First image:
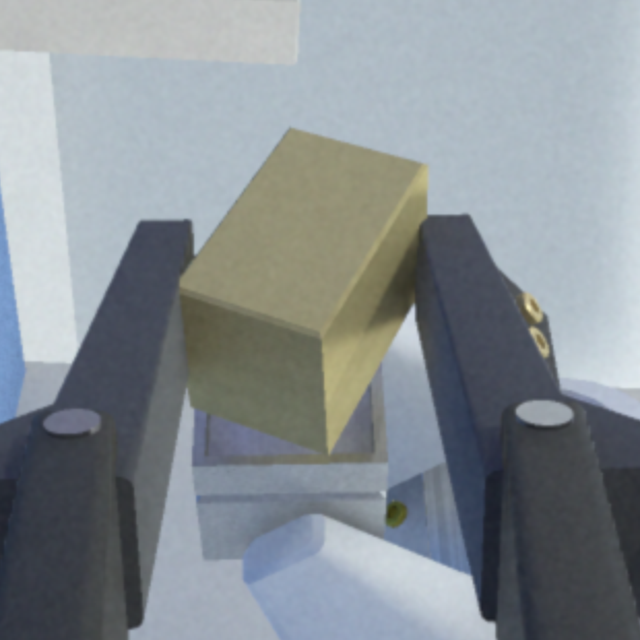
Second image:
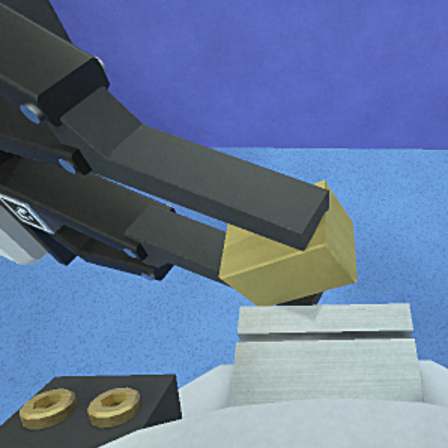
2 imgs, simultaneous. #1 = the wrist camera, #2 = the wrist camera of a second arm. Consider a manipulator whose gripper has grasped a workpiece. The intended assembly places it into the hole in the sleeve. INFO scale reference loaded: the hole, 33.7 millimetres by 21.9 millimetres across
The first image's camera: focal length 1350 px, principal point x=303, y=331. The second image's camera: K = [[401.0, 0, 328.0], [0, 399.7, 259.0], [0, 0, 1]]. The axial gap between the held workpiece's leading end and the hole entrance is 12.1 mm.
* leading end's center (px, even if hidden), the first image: x=312, y=346
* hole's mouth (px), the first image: x=289, y=355
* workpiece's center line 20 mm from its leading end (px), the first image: x=304, y=231
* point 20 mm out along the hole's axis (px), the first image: x=285, y=251
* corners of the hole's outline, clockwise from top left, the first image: x=213, y=269, x=363, y=266, x=374, y=452, x=204, y=456
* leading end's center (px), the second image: x=289, y=281
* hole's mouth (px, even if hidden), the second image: x=325, y=329
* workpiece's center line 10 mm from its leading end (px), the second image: x=290, y=249
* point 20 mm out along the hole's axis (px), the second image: x=324, y=261
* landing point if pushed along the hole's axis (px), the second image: x=287, y=324
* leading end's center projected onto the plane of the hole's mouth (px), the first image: x=312, y=406

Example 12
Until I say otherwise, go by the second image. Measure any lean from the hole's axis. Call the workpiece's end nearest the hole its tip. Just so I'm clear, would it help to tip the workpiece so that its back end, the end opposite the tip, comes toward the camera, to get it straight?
Yes

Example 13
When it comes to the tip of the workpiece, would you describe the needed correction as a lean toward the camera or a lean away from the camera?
Away

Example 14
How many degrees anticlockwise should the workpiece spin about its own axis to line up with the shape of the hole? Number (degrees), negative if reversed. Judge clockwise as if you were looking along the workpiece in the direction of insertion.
26

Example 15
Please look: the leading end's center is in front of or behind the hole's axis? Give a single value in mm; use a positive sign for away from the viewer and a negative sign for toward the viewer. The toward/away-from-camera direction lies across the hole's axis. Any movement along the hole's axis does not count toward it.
-3

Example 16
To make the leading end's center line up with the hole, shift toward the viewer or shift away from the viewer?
away

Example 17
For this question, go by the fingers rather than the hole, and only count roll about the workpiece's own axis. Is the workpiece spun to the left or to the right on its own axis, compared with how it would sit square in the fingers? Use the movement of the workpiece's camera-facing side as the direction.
left

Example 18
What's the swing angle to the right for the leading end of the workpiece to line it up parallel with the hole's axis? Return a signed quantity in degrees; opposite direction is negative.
0

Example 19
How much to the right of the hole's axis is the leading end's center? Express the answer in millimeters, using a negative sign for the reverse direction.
-9

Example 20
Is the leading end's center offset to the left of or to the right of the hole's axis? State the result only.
left

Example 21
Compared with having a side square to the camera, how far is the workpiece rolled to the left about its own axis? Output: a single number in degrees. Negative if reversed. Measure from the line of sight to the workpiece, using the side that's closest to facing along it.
32

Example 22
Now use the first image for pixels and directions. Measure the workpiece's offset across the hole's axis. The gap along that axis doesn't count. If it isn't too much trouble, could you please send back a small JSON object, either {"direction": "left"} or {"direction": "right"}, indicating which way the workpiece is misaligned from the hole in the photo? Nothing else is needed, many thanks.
{"direction": "right"}

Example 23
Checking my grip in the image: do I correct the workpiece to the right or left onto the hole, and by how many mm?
Left, 3 mm

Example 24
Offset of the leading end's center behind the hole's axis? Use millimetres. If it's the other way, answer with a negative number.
-9

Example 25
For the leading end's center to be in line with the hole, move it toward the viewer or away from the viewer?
away
